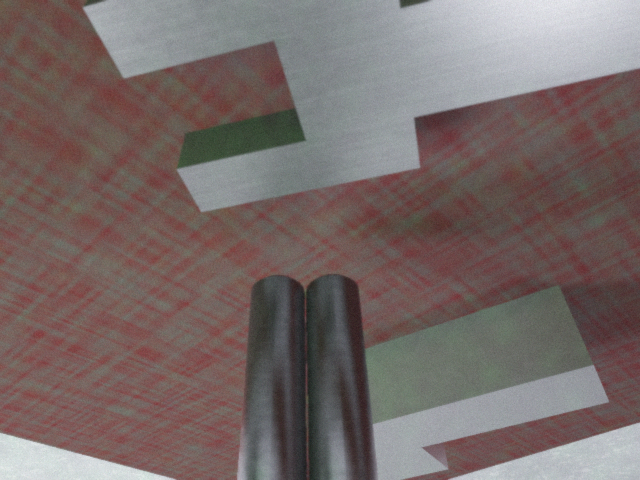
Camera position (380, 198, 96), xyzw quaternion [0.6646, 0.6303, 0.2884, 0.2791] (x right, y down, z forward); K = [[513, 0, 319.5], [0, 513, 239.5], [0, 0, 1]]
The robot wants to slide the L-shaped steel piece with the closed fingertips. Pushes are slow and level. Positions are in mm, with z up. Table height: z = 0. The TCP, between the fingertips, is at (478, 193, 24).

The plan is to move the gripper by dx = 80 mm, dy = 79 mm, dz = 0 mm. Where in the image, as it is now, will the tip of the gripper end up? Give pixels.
(545, 421)

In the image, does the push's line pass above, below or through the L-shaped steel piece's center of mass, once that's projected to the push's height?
Above it

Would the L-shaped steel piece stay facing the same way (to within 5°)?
No.

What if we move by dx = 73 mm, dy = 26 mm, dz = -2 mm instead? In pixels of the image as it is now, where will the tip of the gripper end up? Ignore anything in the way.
(392, 416)
